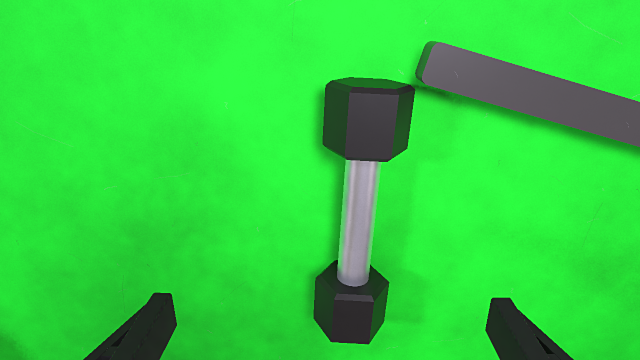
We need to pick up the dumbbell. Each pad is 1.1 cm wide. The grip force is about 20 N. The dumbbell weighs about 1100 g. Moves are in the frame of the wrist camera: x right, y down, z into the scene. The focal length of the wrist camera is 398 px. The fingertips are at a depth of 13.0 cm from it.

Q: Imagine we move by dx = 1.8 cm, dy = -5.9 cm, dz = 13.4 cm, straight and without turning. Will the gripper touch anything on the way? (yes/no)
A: no

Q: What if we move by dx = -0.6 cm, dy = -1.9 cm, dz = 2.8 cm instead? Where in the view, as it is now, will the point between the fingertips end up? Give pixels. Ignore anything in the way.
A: (313, 241)

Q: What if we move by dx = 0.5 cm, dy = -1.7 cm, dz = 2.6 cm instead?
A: (340, 245)

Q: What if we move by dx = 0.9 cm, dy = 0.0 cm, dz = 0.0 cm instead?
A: (357, 311)

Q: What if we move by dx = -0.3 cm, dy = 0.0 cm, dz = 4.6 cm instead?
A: (320, 277)
